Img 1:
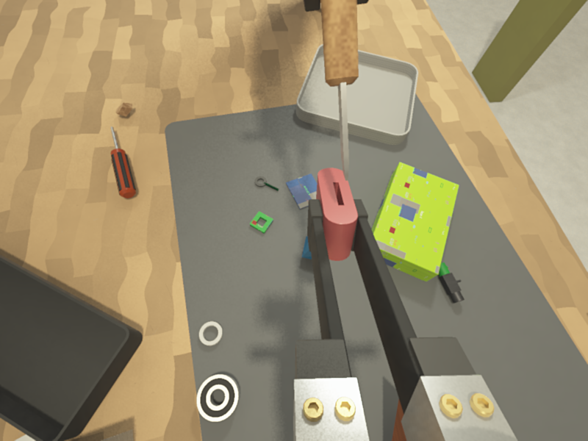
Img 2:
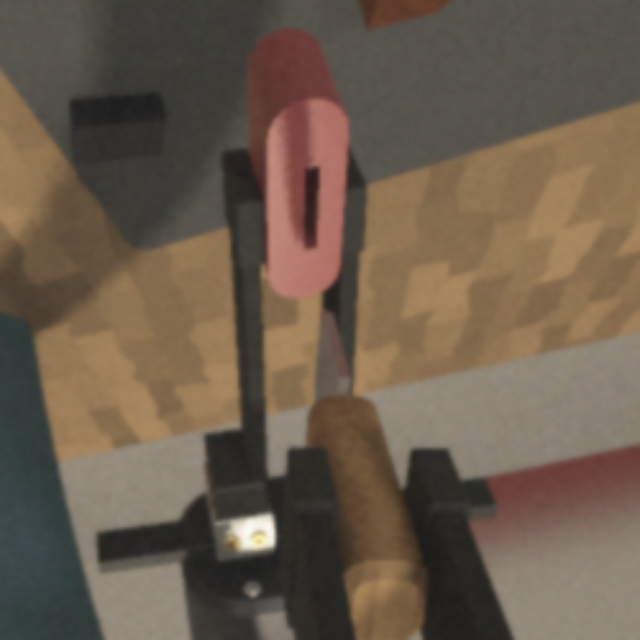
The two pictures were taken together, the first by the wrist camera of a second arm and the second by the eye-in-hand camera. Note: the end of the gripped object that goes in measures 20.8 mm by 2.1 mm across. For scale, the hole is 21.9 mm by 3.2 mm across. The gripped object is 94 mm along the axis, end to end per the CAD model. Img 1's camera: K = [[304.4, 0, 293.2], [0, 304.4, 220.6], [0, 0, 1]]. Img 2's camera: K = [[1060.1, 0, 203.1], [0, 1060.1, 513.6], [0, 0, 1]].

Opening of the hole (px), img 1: [338, 193]
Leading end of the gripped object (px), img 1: [345, 176]
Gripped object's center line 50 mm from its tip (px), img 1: [340, 52]
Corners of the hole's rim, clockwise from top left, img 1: [332, 182], [338, 182], [344, 205], [338, 205]
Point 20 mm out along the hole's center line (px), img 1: [342, 160]
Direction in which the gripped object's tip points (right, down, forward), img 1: [0.10, 0.94, 0.33]
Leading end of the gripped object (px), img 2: [320, 344]
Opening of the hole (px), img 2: [311, 209]
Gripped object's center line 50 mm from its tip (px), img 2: [347, 458]
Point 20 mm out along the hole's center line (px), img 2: [330, 270]
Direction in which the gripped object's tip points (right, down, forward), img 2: [-0.01, -0.55, 0.84]
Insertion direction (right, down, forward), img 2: [-0.13, -0.80, 0.58]
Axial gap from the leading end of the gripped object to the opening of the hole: 22.2 mm
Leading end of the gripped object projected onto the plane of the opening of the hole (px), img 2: [301, 276]
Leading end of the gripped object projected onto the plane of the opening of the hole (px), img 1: [339, 215]
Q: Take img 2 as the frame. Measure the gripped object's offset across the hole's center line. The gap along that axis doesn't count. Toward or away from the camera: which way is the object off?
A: Away from the camera
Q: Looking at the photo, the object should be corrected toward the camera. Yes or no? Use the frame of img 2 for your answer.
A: Yes
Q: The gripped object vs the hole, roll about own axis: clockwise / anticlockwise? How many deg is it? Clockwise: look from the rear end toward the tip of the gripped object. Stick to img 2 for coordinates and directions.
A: Clockwise, 6 degrees
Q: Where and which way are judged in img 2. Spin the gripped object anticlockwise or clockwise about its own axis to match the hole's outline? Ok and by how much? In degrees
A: Anticlockwise, 6 degrees
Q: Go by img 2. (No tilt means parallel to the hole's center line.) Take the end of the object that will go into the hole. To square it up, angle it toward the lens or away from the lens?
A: Toward the lens
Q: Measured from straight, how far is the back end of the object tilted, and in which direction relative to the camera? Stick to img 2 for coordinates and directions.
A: 22°, toward the camera
